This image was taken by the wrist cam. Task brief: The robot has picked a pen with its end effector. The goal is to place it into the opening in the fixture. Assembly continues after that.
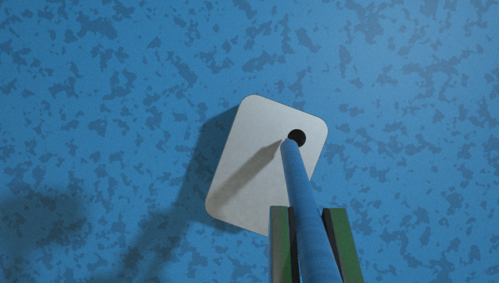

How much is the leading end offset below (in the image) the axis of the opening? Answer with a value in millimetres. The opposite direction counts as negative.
-0.2
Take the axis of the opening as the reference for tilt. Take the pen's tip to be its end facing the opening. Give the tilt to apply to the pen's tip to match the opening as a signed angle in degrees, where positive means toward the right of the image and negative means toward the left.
-1.7°
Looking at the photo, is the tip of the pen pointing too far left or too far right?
It's pointing too far right.
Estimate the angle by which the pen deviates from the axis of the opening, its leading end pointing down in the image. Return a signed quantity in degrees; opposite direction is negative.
-14.3
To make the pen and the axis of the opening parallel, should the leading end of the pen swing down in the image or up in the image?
down
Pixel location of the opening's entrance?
(296, 138)
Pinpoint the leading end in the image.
(286, 138)
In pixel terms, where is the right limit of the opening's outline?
(306, 138)
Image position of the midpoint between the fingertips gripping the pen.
(305, 220)
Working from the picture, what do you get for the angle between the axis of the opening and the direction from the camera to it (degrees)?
9.4 degrees
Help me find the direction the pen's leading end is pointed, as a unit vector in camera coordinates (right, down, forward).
[0.03, -0.33, 0.94]
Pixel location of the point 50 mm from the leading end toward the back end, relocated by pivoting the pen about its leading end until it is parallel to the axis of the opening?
(305, 151)
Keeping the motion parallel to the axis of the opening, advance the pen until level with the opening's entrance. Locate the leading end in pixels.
(285, 137)
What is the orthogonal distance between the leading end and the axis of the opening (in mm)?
5.1 mm
